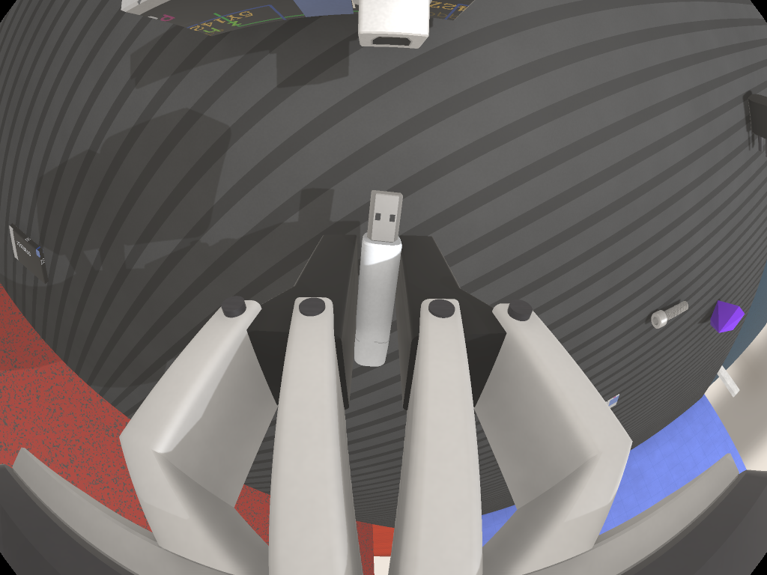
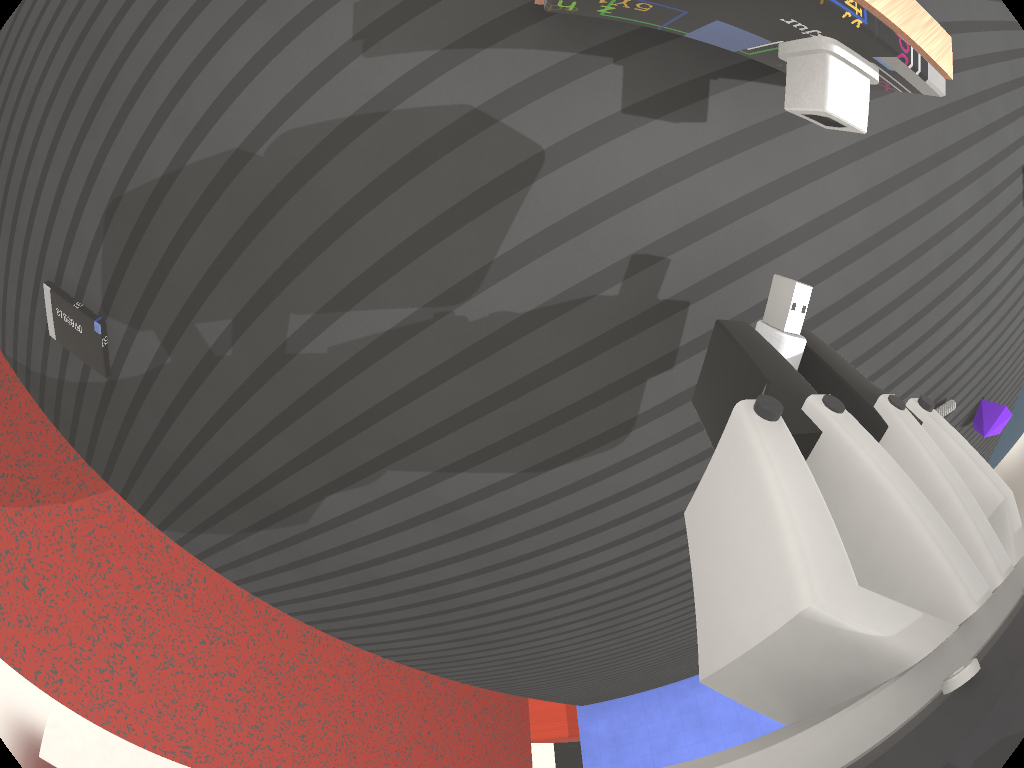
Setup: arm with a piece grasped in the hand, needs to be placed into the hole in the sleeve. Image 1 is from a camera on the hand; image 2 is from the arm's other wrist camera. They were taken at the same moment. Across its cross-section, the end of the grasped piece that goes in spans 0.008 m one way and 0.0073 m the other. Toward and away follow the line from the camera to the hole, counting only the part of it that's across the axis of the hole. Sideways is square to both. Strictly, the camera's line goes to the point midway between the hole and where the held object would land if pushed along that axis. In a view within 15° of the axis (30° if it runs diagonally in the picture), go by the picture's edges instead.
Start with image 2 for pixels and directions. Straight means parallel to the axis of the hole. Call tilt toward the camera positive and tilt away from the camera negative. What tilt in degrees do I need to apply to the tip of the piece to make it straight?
+10°
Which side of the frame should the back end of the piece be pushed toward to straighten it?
Left
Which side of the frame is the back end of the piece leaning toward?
Right
